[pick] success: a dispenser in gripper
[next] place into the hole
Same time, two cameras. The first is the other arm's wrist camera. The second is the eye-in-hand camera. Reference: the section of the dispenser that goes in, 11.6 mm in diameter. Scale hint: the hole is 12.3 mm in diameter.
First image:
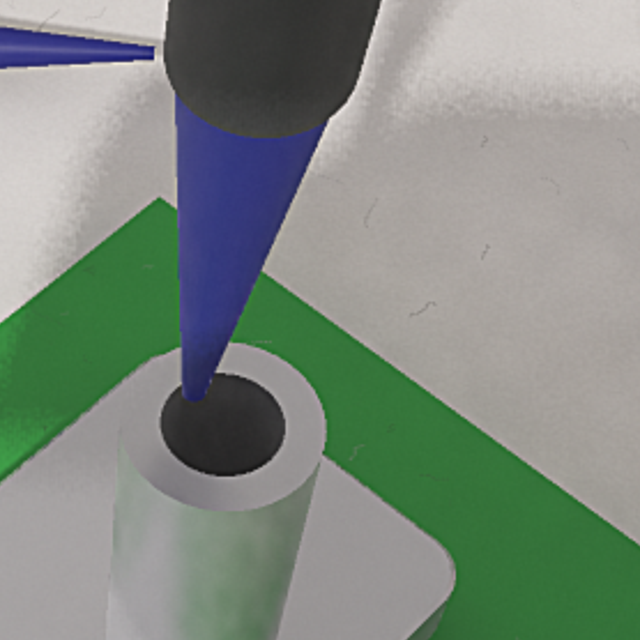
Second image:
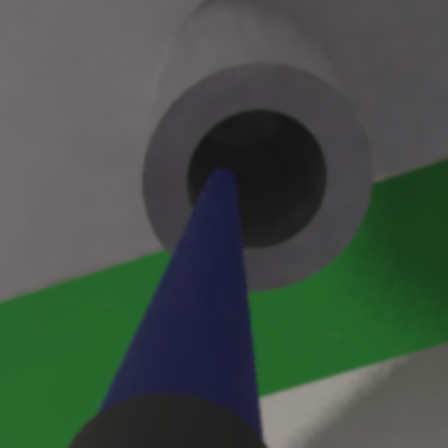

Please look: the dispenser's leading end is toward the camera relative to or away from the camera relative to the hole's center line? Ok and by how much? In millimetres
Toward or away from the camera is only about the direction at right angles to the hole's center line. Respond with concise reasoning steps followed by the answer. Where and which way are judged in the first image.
Leading end at [193, 390], hole at [222, 424]
Gap along the axis ≈ 6.3 mm
Pushed straight in, it lands at [189, 427]
Its miss has a component of 8.0 px toward the camera
Scale that way ≈ 8.44 px/mm
Offset = 8.0 / 8.44 = 0.9 mm
Answer: 0.9 mm toward

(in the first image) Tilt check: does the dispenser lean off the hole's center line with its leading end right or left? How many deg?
2 degrees left

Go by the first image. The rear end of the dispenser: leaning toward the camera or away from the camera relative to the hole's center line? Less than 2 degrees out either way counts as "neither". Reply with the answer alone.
Toward
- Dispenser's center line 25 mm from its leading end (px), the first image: [220, 259]
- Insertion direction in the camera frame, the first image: [0.04, 0.51, 0.86]
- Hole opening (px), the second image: [256, 180]
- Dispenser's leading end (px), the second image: [222, 181]
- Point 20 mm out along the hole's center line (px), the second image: [265, 230]
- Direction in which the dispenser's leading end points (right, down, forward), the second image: [0.19, -0.54, 0.82]
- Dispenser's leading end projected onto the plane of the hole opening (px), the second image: [220, 167]
